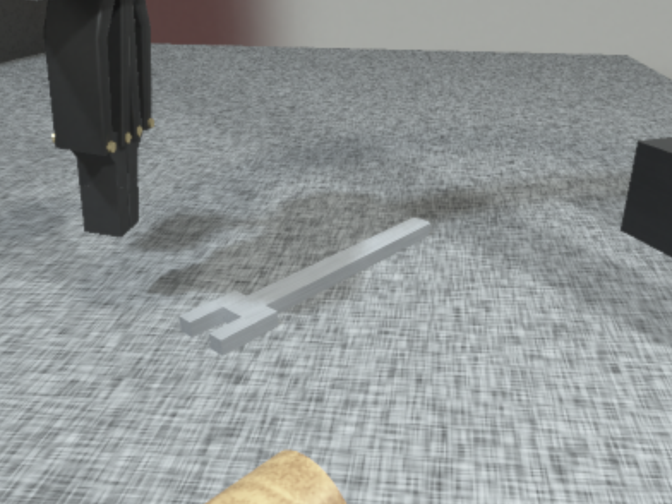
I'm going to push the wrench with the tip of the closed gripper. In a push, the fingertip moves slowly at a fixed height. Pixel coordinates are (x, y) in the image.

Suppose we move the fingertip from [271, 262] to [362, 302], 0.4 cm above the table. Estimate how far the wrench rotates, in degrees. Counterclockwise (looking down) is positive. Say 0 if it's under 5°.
32
